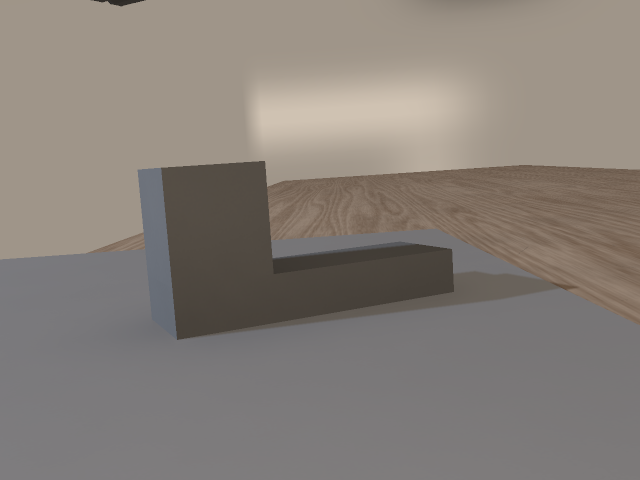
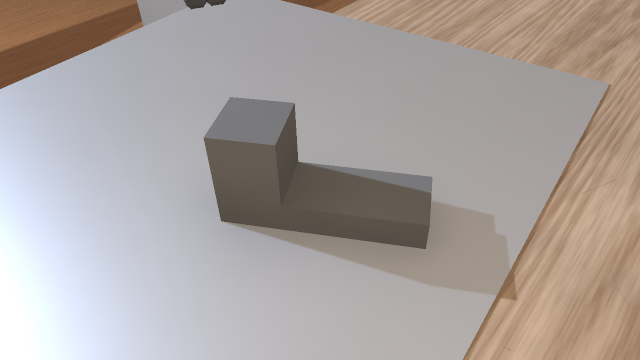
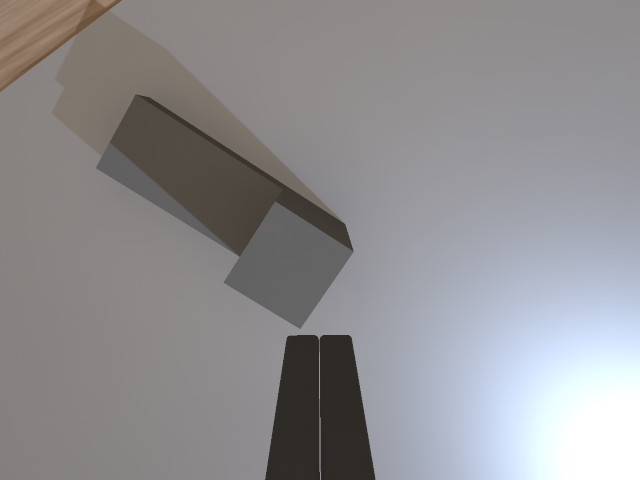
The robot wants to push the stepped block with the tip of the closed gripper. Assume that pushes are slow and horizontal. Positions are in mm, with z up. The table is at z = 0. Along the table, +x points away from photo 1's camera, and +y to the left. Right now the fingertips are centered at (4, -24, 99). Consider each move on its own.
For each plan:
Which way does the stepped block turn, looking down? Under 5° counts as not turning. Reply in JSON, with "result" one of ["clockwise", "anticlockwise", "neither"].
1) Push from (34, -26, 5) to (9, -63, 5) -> {"result": "anticlockwise"}
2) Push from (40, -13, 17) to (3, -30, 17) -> {"result": "anticlockwise"}
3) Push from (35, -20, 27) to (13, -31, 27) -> {"result": "anticlockwise"}
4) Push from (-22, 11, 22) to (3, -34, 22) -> {"result": "neither"}
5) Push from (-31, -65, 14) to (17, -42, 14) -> {"result": "clockwise"}
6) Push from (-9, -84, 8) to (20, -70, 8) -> {"result": "anticlockwise"}
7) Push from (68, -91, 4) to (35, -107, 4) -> {"result": "clockwise"}
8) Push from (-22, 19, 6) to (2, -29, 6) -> {"result": "neither"}
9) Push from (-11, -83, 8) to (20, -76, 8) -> {"result": "anticlockwise"}
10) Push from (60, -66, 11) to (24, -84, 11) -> {"result": "clockwise"}
